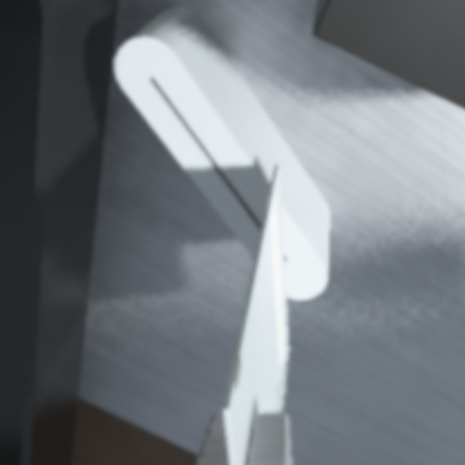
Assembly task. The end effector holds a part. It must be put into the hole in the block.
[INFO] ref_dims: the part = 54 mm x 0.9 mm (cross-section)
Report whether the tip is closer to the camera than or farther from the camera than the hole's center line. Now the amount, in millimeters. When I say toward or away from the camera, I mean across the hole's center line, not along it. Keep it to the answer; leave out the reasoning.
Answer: Farther, 19.3 mm
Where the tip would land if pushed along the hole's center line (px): [282, 263]
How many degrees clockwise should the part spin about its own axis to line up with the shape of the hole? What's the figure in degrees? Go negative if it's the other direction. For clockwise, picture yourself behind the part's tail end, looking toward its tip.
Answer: -31
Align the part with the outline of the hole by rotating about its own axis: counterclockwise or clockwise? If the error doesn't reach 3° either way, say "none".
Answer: Counterclockwise
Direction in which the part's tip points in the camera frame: [0.01, -0.51, 0.86]
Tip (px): [282, 263]
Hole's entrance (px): [223, 176]
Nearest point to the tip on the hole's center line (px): [223, 176]
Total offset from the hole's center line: 27.2 mm
